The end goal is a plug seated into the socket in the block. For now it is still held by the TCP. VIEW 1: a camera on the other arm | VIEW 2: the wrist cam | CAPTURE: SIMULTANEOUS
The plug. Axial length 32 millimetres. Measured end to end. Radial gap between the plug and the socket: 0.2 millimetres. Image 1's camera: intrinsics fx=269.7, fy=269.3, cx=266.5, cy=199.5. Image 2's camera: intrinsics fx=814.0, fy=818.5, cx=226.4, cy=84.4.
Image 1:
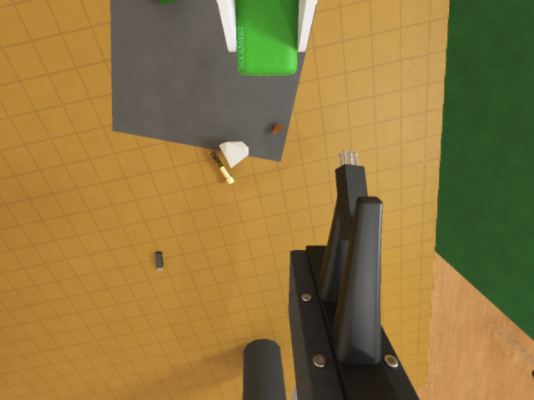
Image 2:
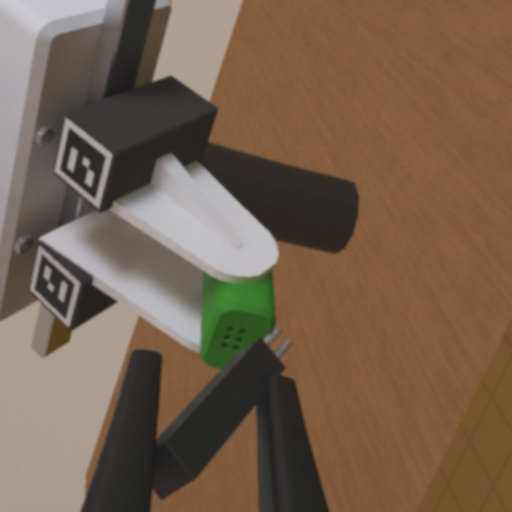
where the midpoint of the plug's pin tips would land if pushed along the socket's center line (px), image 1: (355, 73)
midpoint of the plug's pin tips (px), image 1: (347, 152)
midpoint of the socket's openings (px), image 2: (233, 339)
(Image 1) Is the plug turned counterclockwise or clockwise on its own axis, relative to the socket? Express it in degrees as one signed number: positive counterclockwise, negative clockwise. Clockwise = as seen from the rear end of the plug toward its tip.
-22.2
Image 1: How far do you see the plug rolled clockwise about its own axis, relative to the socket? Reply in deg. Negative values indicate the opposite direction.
+22.2
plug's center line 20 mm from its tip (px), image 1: (353, 204)
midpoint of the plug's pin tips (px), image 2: (275, 342)
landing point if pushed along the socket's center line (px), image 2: (268, 234)
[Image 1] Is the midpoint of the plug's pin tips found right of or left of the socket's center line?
right
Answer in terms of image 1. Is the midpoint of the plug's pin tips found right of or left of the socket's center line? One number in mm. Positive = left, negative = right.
-29.5
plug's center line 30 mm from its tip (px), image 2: (173, 460)
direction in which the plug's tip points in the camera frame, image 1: [-0.03, -0.97, 0.23]
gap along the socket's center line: 27.0 mm
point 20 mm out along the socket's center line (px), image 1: (268, 133)
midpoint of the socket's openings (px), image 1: (269, 73)
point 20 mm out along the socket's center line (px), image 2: (234, 420)
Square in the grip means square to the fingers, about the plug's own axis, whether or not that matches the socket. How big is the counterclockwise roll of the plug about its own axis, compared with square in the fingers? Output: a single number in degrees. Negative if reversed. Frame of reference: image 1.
-22.9
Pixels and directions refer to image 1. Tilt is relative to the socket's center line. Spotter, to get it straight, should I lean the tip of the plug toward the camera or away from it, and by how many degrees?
Toward the camera, 32.2°
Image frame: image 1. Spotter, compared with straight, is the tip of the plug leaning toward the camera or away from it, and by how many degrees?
Away from the camera, 32.2°
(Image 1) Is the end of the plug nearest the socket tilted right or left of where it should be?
left
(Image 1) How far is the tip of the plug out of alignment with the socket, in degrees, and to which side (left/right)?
6.4 degrees, left
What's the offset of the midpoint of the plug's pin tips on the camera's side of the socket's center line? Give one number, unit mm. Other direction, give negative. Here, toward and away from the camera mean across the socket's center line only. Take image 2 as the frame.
+28.6
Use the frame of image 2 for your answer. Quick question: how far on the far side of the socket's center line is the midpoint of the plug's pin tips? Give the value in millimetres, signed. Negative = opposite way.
-28.6
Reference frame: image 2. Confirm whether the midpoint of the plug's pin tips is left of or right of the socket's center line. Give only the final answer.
right
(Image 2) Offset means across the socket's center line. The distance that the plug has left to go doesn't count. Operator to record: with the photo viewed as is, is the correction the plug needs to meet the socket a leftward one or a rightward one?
Leftward
